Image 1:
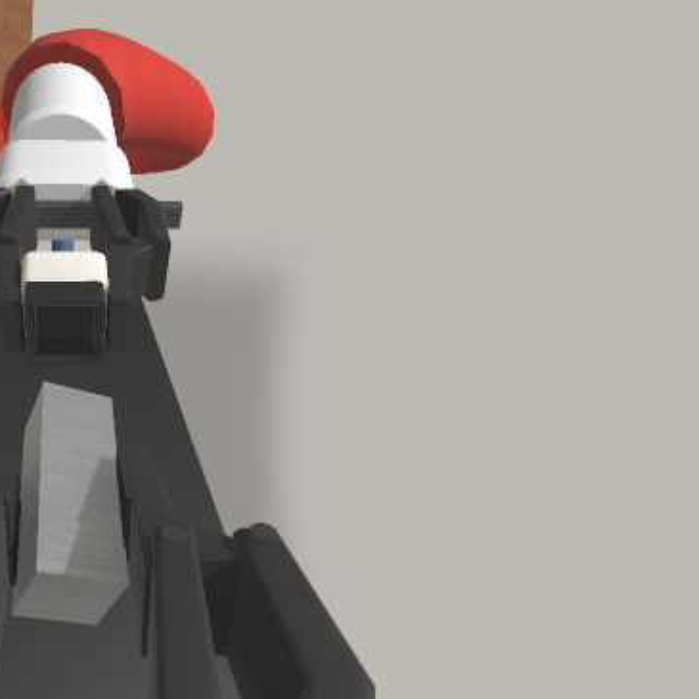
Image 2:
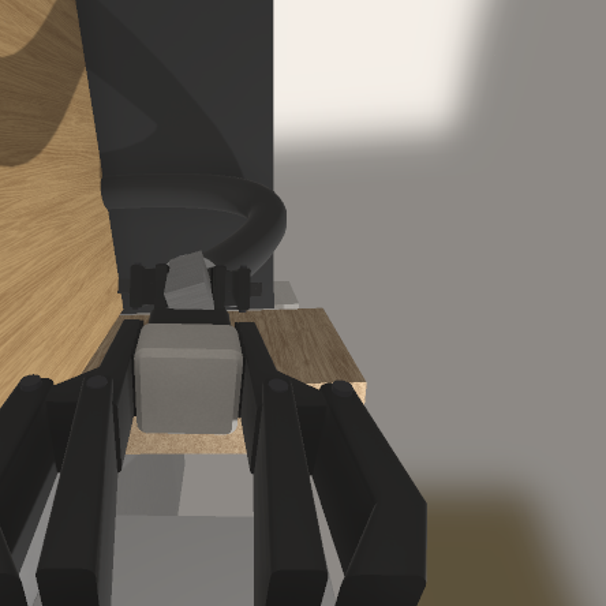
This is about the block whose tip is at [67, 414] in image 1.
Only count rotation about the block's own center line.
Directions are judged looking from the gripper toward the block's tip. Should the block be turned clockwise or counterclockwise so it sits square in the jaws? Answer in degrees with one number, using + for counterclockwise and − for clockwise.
+18.7
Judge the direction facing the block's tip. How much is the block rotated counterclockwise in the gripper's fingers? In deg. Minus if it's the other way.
+18.7
